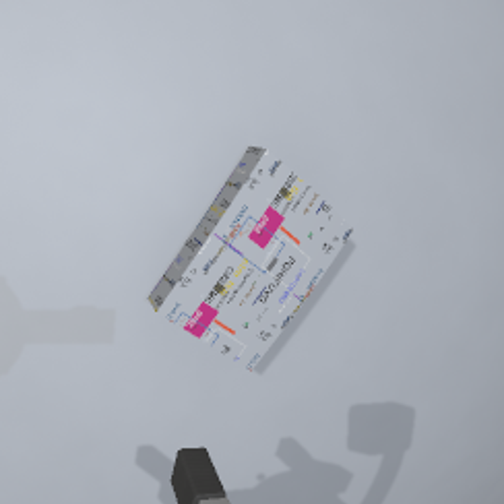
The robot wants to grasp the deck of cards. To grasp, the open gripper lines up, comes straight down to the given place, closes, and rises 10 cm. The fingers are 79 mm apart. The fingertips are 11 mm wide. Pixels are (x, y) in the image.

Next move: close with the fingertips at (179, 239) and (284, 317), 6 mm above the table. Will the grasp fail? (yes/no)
no
